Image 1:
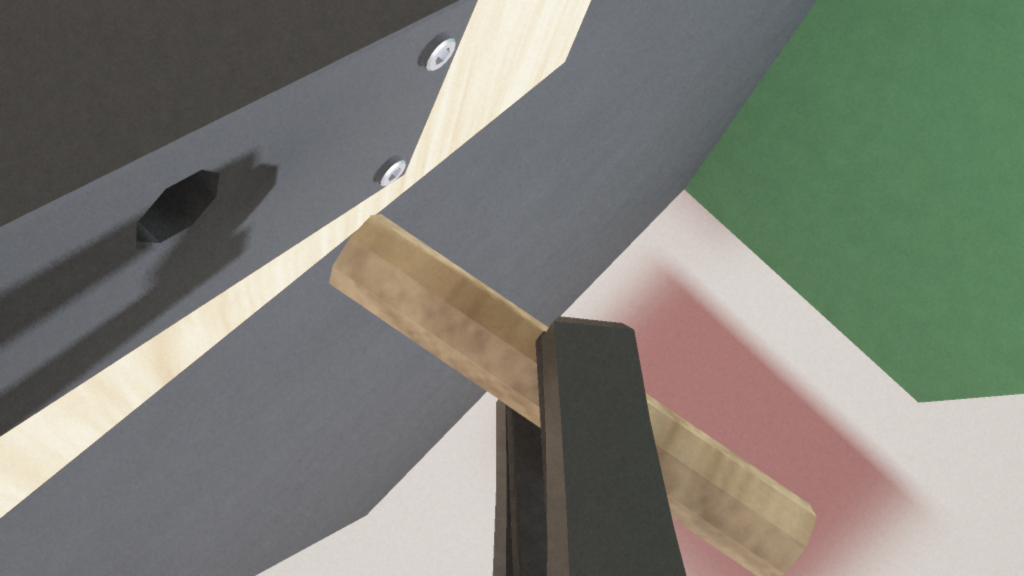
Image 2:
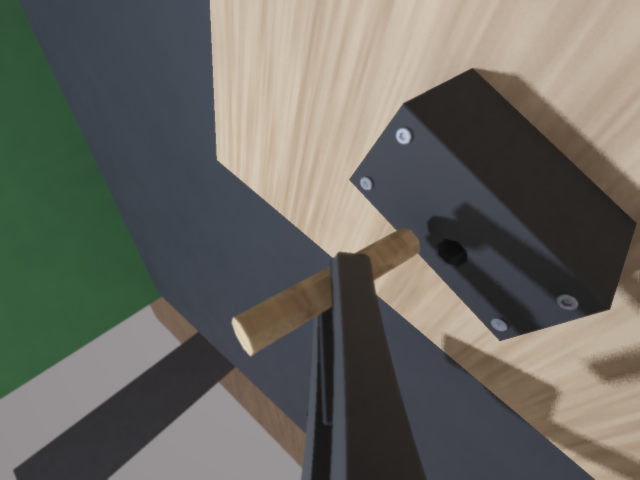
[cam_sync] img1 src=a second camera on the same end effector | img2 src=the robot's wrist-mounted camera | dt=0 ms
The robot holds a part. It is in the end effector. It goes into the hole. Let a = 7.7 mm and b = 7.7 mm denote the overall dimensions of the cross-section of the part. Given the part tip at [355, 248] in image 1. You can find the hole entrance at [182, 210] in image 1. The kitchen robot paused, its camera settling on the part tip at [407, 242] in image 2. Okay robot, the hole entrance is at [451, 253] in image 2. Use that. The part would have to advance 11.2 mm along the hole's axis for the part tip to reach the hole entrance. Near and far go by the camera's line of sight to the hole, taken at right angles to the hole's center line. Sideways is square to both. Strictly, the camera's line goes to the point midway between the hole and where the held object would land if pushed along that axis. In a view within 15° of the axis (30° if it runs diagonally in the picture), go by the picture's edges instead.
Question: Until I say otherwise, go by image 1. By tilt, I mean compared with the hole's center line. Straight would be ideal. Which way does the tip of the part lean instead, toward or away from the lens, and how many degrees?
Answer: Toward the lens, 3°
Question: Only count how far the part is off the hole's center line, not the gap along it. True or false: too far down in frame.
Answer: False
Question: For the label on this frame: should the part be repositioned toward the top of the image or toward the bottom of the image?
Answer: Bottom
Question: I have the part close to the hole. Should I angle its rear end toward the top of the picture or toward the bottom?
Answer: Bottom
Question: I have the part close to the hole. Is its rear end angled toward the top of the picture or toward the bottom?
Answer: Top
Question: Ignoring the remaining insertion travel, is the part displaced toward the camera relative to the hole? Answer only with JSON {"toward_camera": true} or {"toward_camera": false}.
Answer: {"toward_camera": false}
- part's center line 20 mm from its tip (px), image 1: [529, 366]
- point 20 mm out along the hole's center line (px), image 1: [340, 370]
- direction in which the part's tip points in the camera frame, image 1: [-0.83, -0.56, 0.05]
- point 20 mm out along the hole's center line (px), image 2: [415, 294]
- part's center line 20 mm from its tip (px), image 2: [351, 274]
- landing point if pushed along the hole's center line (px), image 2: [428, 222]
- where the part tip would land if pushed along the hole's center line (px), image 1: [274, 169]
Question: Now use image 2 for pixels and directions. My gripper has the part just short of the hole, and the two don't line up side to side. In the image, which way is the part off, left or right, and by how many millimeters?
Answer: Left, 10.4 mm
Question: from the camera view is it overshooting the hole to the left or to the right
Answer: to the left
